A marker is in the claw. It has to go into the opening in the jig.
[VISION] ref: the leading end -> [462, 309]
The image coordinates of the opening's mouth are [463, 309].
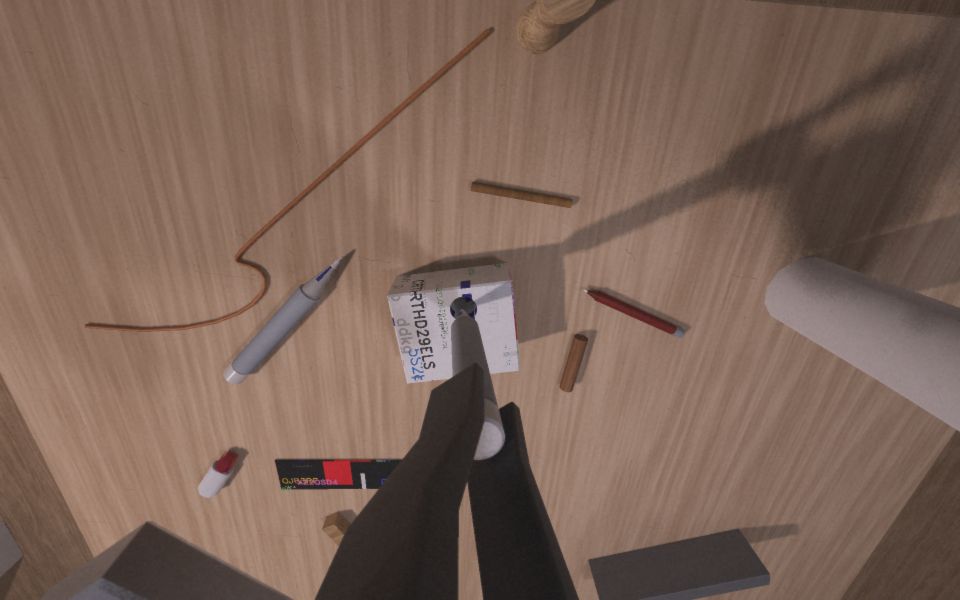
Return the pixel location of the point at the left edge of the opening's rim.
[449, 308]

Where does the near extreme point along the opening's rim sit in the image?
[463, 296]

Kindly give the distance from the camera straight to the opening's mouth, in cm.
24.5 cm

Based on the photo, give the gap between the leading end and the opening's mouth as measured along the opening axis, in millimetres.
1.5 mm

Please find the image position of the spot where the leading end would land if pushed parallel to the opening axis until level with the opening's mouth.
[462, 308]

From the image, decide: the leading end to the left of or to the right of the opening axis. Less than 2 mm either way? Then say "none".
none

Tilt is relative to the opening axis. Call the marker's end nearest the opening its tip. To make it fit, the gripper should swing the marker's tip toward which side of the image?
Right

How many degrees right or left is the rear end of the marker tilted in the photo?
3° right.

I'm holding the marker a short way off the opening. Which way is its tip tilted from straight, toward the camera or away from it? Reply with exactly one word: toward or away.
away

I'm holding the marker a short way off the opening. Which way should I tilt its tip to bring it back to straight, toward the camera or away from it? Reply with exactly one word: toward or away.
toward
